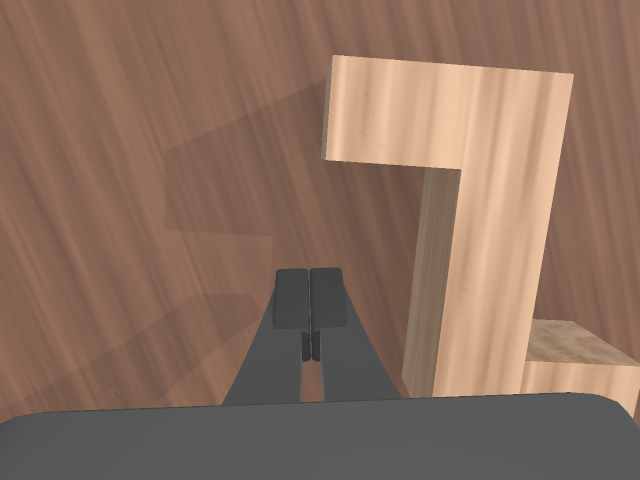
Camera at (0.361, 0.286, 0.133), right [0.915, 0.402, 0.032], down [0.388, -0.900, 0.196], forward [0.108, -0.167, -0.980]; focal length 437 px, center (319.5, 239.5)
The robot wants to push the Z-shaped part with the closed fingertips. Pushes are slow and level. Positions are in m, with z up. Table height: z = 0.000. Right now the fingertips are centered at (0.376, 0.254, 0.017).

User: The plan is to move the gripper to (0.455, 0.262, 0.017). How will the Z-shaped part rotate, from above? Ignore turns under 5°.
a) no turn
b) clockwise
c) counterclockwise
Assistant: c

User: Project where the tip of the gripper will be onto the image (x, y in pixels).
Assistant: (569, 360)

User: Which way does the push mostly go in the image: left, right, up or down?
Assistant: right
